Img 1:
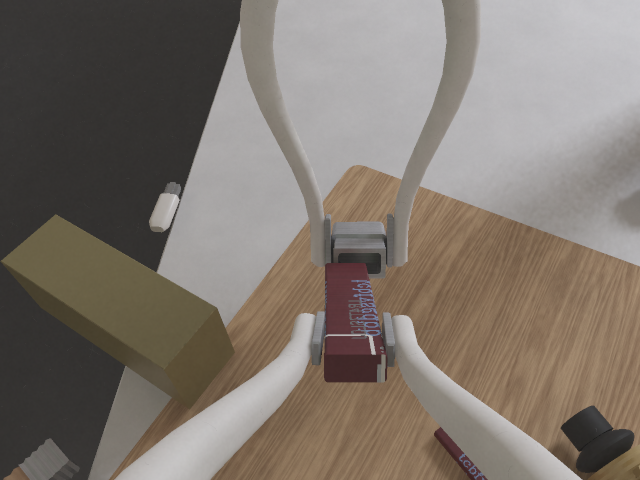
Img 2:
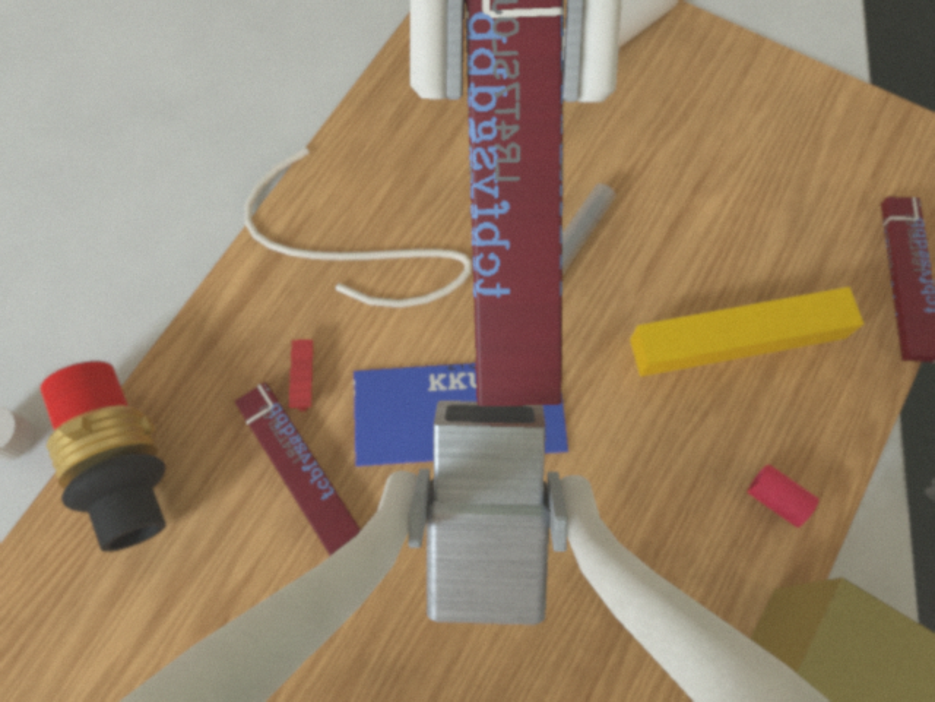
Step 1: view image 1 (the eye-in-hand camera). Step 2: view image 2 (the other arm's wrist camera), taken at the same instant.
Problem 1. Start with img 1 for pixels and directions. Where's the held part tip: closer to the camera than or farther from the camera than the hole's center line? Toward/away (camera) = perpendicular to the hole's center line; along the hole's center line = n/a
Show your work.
Img 1: leading end at (345, 272), hole at (359, 263)
Img 2: leading end at (519, 397), hole at (489, 413)
Let g be the gap along the axis, d the offset away from img 1's camera, and s the offset to the right in img 1
s ≈ -5.5 mm
In img 1 it looks 3.2 mm out along the axis: 0.29 g + 0.96 d + 0.04 s = 3.2
In img 2 it looks 3.1 mm out along the axis: 0.93 g + 0.38 d = 3.1
Solving: g = 2.1 mm, d = 2.9 mm
=> farther

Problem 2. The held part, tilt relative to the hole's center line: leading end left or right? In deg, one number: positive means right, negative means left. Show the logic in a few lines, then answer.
Leading end at (345, 272)
50 mm back along its center line: (350, 322)
If it were straight, that would be at (344, 323)
The difference has a component of 6.6 px right
At about 3.29 px/mm, that's 6.6 / 3.29 = 2.0 mm
Its tail end leans asin(2.0 / 50) = 2° that way, so its leading end points left
=> -2

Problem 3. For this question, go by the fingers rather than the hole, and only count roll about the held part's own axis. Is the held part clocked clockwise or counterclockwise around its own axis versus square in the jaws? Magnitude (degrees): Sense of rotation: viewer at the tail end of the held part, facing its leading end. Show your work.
Across its leading end, its midline runs from (325, 272) to (366, 272)
Square in the fingers, that would run from (325, 272) to (366, 272)
So it's rolled about 0°
=> 0 degrees

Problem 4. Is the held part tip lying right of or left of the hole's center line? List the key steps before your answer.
Leading end at (345, 272), hole at (359, 263)
Gap along the axis ≈ 2.1 mm
Pushed straight in, it lands at (345, 270)
Its miss has a component of 14.1 px left
Scale that way ≈ 2.54 px/mm
Offset = 14.1 / 2.54 = 5.6 mm
=> left
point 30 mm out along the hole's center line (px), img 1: (361, 289)
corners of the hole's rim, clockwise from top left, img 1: (338, 252), (381, 252), (381, 273), (338, 274)
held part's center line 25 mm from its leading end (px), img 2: (517, 269)
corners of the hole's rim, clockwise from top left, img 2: (446, 404), (533, 406), (535, 423), (444, 421)
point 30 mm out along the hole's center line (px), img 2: (492, 256)
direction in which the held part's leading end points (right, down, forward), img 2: [0.03, 0.95, 0.30]
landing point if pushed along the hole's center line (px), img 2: (518, 408)

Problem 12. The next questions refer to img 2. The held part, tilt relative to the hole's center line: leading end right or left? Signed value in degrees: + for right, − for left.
2

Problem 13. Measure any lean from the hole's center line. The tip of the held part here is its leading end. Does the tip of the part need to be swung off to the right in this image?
No.
